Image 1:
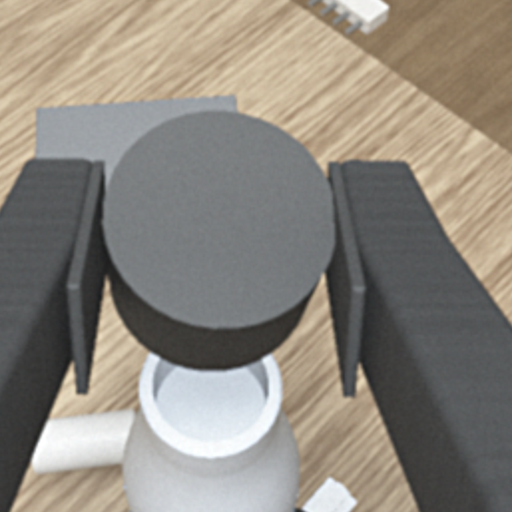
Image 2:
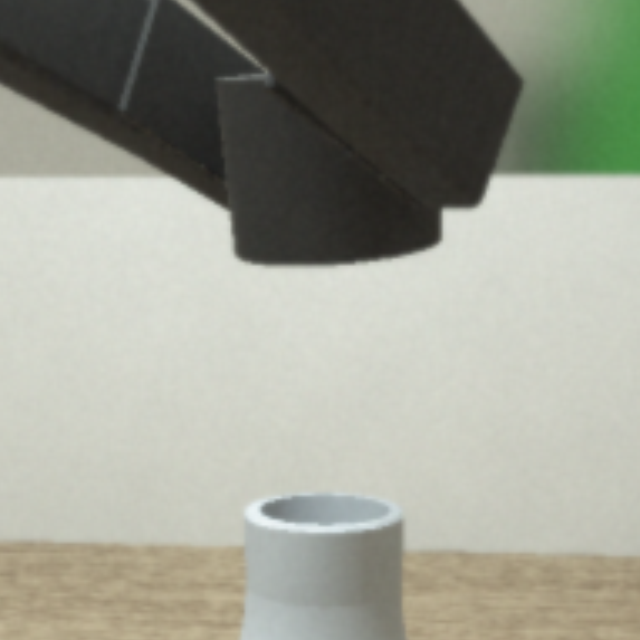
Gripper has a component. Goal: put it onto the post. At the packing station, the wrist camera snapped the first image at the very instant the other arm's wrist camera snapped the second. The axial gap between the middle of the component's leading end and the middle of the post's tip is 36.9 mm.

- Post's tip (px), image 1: (210, 384)
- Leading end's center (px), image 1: (209, 270)
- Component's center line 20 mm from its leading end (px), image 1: (219, 217)
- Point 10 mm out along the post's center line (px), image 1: (210, 360)
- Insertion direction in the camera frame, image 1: [0.02, 0.59, 0.80]
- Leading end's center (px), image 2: (337, 246)
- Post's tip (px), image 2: (324, 509)
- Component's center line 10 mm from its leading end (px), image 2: (333, 167)
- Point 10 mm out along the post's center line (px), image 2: (324, 442)
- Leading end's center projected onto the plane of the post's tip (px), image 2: (334, 507)
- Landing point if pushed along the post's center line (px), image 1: (210, 372)
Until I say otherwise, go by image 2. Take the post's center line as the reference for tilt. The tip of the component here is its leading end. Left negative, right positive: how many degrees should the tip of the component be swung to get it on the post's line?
-4.2°
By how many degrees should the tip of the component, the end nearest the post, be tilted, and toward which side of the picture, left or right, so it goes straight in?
4.2° to the left
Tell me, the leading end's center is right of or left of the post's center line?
Right
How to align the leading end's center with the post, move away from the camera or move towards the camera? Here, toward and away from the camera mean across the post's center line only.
Towards
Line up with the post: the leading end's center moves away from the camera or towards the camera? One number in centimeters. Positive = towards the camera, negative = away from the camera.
0.1
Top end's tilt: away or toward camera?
toward
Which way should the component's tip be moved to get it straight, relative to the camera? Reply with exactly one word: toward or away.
toward
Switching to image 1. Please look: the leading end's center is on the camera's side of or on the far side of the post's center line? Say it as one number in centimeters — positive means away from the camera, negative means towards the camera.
0.2
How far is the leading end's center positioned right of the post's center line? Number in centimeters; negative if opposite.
0.0
